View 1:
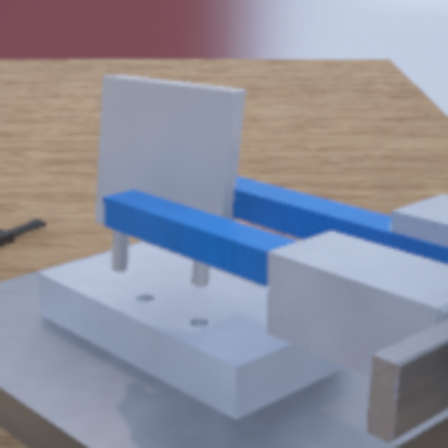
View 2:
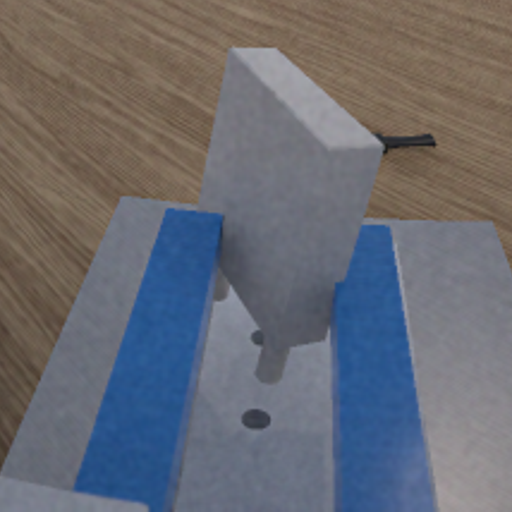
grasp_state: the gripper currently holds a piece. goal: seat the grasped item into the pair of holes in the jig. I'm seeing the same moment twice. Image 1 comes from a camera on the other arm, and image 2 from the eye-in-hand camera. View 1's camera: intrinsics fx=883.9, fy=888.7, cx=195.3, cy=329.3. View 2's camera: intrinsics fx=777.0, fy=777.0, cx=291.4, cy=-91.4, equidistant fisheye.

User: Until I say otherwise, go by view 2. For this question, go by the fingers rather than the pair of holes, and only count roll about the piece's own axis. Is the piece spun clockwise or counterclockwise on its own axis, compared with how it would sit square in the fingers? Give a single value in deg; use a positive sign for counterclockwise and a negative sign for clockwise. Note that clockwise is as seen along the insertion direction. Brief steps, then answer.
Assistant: Across its bottom, its midline runs from (228, 336) to (251, 332)
Square in the fingers, that would run from (228, 332) to (252, 336)
So it's rolled about 29° counterclockwise
Answer: 29

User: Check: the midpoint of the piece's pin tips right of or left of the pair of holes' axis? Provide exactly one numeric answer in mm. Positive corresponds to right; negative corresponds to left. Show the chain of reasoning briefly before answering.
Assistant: Bottom at (240, 334), pair of holes at (259, 376)
Gap along the axis ≈ 12.5 mm
Pushed straight in, it lands at (237, 374)
Its miss has a component of 22.3 px left
Scale that way ≈ 4.56 px/mm
Offset = 22.3 / 4.56 = 4.9 mm
Answer: -4.9

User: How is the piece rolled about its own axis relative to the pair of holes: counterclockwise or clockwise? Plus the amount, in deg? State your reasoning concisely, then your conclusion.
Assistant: Across its bottom, its midline runs from (228, 336) to (251, 332)
Matched to the pair of holes, that would run from (228, 332) to (252, 336)
So it's rolled about 29° counterclockwise
Answer: Counterclockwise, 29°

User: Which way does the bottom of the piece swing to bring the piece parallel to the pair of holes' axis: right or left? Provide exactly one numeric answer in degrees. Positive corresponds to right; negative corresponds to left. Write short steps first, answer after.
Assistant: Bottom at (240, 334)
50 mm back along its center line: (289, 135)
If it were straight, that would be at (252, 130)
The difference has a component of 36.9 px right
At about 5.45 px/mm, that's 36.9 / 5.45 = 6.8 mm
Its top leans asin(6.8 / 50) = 8° that way, so its bottom points left
Answer: 8
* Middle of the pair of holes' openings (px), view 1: (171, 309)
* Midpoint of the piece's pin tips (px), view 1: (158, 277)
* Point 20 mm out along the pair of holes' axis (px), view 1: (169, 251)
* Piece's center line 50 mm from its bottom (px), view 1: (171, 114)
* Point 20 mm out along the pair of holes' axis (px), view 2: (265, 310)
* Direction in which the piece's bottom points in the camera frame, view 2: [-0.21, 0.96, 0.17]
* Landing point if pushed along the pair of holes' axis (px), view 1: (159, 314)

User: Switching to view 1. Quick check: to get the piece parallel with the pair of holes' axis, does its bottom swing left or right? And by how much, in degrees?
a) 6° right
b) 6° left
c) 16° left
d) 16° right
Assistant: a

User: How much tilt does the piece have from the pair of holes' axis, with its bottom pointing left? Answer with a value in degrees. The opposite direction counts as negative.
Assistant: 6

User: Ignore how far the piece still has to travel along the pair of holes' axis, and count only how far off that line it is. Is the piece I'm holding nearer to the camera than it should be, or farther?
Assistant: It's nearer than it should be.

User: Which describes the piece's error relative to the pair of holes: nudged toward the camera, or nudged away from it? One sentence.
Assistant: It's nudged toward the camera.
